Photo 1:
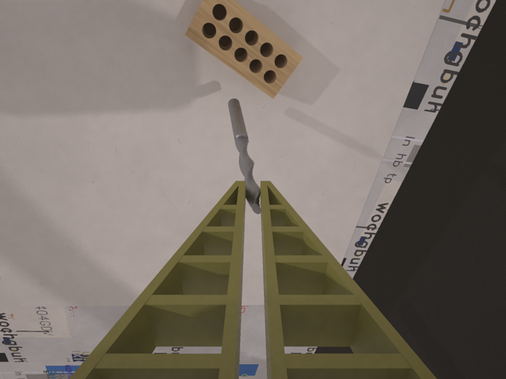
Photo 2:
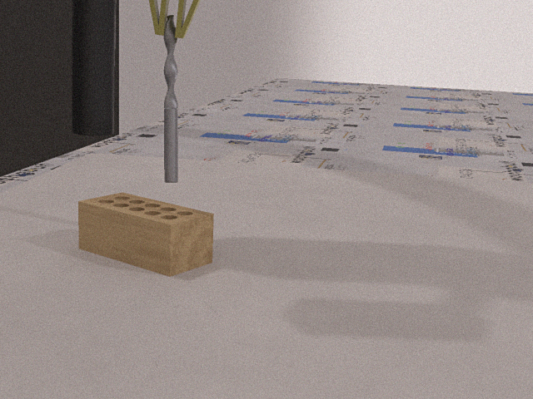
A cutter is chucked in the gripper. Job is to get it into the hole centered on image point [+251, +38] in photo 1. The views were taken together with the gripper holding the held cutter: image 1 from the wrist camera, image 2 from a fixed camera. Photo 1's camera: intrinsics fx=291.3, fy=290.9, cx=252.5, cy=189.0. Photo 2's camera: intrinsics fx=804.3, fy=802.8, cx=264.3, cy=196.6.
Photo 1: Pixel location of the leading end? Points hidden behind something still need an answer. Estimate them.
(233, 103)
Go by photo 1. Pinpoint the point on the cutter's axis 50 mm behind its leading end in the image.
(243, 149)
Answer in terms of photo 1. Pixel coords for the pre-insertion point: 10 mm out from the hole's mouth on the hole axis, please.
(253, 39)
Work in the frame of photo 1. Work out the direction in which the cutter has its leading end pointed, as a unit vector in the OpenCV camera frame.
[-0.15, -0.69, 0.70]
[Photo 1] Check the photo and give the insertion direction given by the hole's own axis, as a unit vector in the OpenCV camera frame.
[-0.10, -0.53, 0.84]
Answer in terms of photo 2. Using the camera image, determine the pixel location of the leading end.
(171, 182)
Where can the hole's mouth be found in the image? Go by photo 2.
(136, 209)
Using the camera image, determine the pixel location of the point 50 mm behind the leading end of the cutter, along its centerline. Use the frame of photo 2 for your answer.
(170, 92)
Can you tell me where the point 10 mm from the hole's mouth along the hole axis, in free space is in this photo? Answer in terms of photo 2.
(136, 189)
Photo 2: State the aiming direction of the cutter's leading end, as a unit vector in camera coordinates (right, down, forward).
[0.00, 1.00, 0.00]
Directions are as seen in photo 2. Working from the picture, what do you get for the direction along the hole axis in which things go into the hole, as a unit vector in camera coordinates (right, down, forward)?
[-0.04, 0.97, 0.22]
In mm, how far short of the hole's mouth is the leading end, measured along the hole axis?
6.5 mm
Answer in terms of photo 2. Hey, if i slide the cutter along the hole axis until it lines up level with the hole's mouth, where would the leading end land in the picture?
(171, 194)
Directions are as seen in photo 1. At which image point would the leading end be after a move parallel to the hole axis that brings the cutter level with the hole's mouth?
(233, 100)
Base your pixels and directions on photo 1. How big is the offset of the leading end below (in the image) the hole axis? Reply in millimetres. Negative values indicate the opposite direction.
36.9
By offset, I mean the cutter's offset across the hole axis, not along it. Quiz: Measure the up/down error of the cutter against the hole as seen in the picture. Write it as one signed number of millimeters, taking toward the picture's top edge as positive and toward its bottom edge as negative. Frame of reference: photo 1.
-36.9 mm
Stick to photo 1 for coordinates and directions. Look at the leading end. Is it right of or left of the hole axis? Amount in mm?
Left, 12.4 mm
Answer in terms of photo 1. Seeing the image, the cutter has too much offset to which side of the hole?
The left
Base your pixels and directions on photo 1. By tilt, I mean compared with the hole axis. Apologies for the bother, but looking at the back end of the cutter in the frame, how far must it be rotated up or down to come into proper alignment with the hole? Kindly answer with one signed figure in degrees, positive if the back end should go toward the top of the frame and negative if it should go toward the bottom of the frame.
+13°
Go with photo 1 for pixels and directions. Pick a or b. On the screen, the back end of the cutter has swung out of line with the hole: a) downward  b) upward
a
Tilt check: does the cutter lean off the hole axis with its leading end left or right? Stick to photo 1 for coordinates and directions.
Left
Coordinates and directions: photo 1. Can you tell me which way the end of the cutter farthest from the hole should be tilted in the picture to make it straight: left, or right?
Left
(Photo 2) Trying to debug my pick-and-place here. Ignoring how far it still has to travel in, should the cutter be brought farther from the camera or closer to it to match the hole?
Closer
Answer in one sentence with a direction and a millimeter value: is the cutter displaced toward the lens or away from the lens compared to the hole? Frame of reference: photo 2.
It is displaced 34.5 mm away from the lens.
